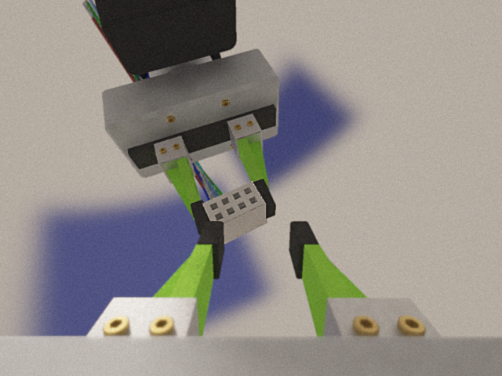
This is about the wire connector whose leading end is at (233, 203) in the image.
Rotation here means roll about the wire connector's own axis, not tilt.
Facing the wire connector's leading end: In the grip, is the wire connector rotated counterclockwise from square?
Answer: yes
